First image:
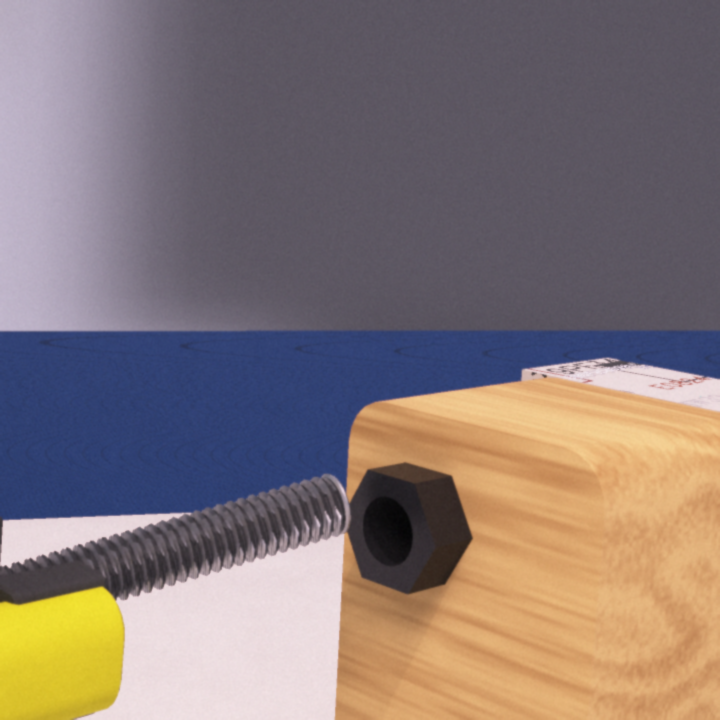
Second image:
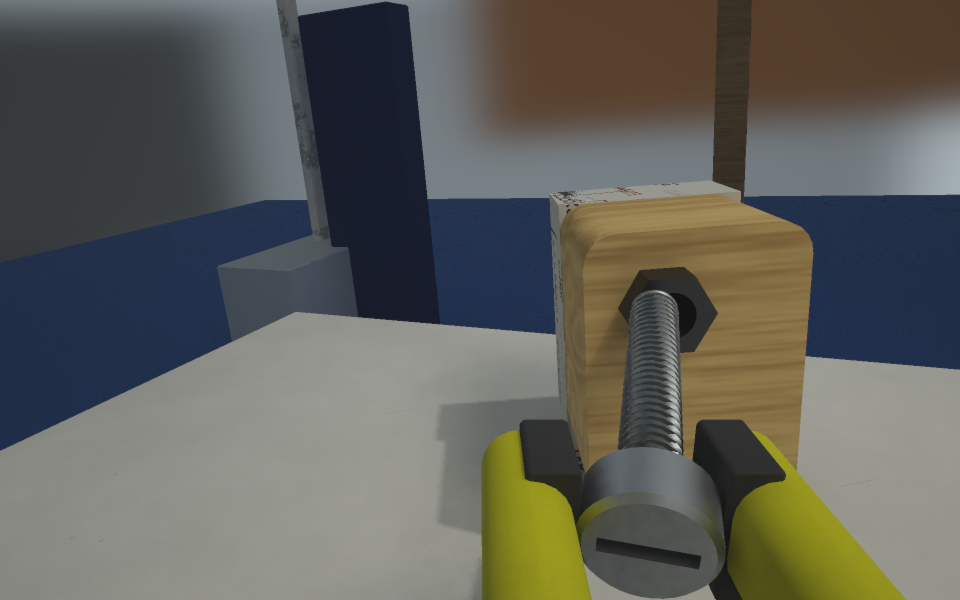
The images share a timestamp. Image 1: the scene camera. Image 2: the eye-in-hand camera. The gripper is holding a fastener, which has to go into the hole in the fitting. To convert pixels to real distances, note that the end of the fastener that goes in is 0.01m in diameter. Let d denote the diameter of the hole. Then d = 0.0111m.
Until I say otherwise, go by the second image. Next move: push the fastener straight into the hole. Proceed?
Not yet. Tilt the fastener's back end 14 degrees right and 11 degrees up in the image, pivoting on its tip. Shift the fastener 5.8 mm right and 3.7 mm down in the image. Then push it straight in.
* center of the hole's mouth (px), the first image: (387, 531)
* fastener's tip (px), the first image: (336, 503)
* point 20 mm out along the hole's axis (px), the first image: (292, 553)
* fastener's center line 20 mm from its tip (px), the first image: (220, 537)
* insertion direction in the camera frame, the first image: [0.71, -0.08, 0.69]
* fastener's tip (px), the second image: (654, 309)
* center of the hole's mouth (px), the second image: (671, 316)
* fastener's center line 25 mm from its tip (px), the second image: (652, 375)
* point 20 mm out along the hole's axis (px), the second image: (701, 349)
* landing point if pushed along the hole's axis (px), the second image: (647, 300)
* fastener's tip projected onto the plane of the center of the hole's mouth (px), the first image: (364, 498)
